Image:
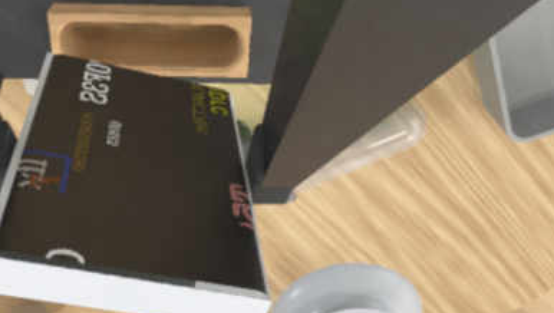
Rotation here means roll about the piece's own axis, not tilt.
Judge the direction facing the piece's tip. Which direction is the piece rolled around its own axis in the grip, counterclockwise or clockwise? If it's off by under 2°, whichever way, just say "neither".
Counterclockwise
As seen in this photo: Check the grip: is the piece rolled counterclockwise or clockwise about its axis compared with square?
Clockwise
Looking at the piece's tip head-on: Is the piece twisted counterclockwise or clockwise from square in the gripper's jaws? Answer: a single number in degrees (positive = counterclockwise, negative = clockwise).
13
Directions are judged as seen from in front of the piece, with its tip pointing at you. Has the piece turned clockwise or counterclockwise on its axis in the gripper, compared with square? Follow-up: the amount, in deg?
Counterclockwise, 13°
